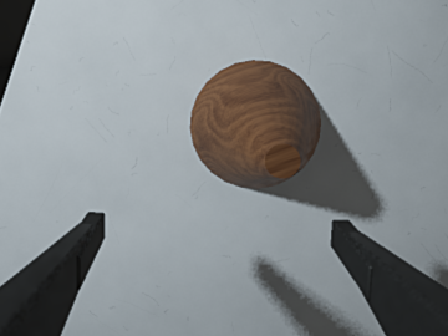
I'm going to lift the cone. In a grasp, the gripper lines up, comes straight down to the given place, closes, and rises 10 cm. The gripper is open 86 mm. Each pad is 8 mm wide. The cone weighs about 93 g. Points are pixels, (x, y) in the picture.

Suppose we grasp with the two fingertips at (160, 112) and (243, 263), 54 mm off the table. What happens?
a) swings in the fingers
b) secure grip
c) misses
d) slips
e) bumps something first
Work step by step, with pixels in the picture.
Way in: clear.
Between the pads: nothing. They close 19 mm to the side of it.
Answer: c
